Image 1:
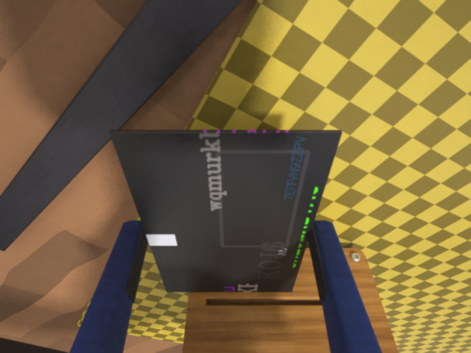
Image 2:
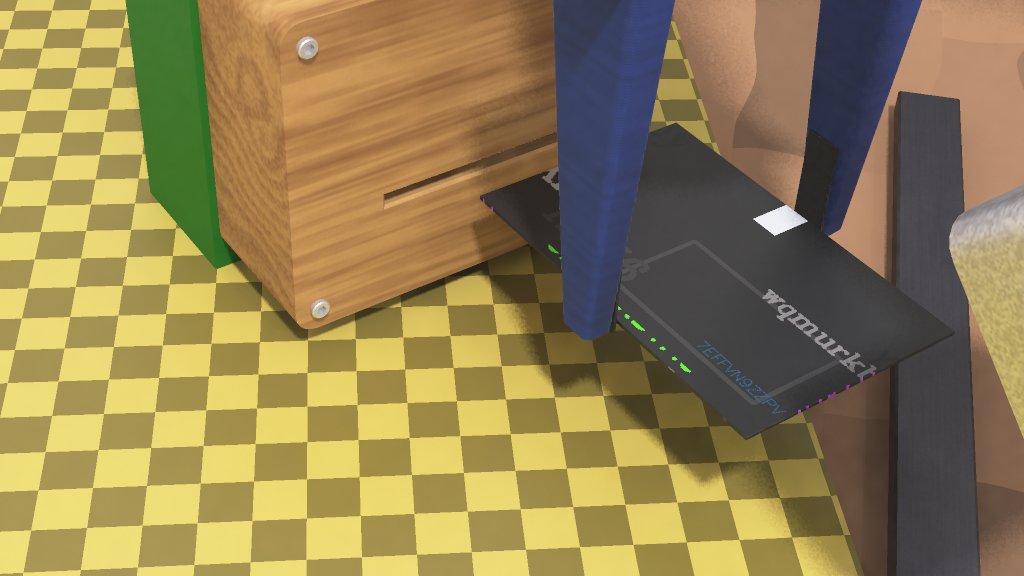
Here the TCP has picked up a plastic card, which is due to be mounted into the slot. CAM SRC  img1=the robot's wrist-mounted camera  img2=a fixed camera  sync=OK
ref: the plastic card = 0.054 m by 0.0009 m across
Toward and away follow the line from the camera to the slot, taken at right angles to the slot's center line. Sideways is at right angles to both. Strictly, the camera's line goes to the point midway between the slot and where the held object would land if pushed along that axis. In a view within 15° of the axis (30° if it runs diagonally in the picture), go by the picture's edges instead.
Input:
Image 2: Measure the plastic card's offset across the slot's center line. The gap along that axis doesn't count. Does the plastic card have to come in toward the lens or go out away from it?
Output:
in
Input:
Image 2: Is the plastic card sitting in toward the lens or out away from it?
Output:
out
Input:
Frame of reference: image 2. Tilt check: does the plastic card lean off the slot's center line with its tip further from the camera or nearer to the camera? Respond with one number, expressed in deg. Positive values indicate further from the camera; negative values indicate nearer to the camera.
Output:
0
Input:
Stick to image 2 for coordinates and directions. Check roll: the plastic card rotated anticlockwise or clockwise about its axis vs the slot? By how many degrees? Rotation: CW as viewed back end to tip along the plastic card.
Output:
0°
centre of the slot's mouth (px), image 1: (268, 301)
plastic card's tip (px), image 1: (229, 291)
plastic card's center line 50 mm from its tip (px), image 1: (227, 222)
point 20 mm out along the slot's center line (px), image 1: (272, 280)
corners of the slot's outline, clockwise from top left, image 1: (206, 298), (330, 298), (331, 304), (205, 304)
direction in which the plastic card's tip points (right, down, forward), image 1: [0.00, 0.71, 0.71]
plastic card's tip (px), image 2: (580, 159)
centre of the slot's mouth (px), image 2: (495, 161)
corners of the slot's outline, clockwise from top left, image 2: (386, 195), (598, 119), (597, 129), (386, 206)
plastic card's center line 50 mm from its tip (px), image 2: (729, 280)
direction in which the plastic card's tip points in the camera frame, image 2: [-0.57, -0.54, 0.62]
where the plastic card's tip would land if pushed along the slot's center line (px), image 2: (559, 141)
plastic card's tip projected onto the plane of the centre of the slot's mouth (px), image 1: (229, 298)
